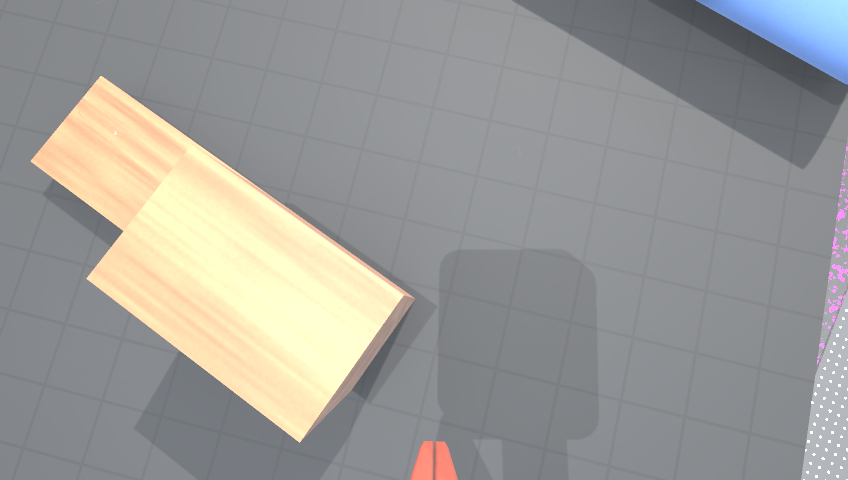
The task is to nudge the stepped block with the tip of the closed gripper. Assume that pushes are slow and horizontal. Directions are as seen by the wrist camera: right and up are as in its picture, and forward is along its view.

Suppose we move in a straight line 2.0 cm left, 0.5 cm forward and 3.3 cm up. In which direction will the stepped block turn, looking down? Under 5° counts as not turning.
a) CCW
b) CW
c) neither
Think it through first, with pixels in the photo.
The push goes from [434, 446] to [338, 282].
In the photo, it goes mostly up.
The center of mass is at [257, 265]. Projected to the push's height, it's at [235, 261].
The push's line passes right of the center of mass.
Pushing up, right of the center of mass, turns it counterclockwise.
Answer: a
